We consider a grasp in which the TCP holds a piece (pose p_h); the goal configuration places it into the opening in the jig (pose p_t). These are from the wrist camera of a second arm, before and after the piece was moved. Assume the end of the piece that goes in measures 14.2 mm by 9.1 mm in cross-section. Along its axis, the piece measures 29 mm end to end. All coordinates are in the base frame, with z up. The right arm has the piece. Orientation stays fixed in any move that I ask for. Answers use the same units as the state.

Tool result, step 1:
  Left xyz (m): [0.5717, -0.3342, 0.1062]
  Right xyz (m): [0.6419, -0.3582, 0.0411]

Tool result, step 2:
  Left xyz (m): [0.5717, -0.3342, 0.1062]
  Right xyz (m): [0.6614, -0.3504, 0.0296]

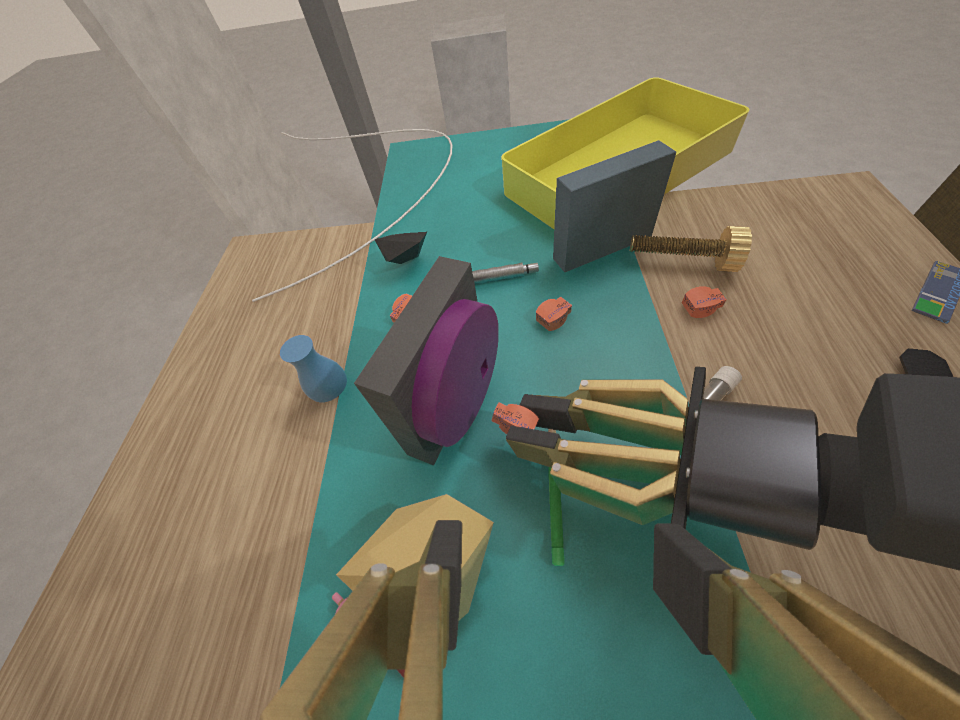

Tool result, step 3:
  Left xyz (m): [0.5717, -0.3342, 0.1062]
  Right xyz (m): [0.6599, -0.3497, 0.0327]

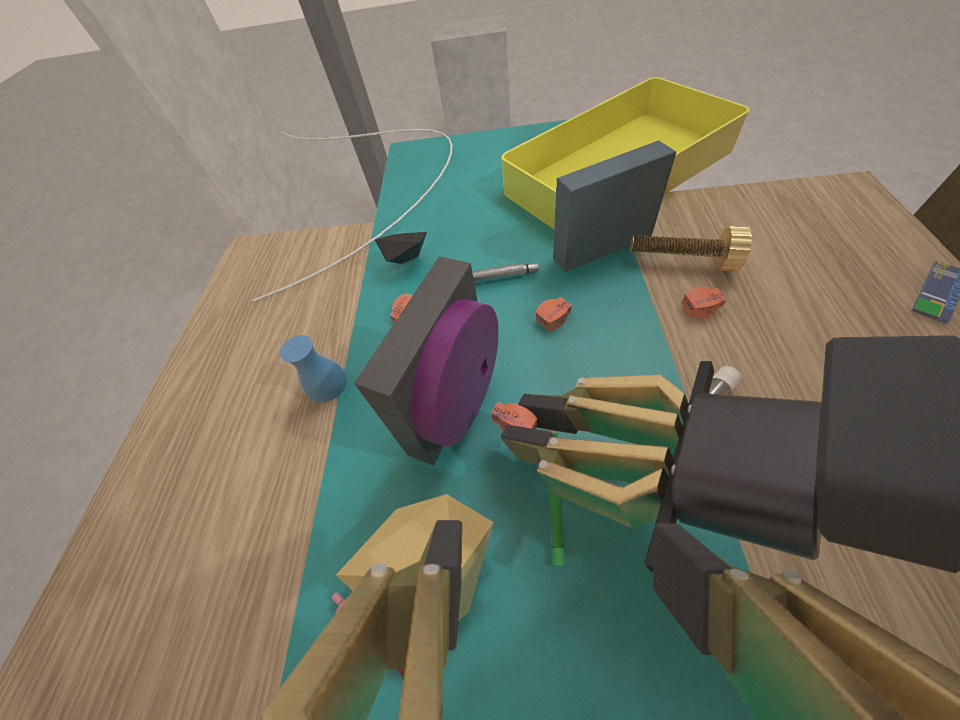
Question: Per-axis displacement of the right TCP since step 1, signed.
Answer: [0.0180, 0.0085, -0.0084]
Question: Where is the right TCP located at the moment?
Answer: [0.6599, -0.3497, 0.0327]
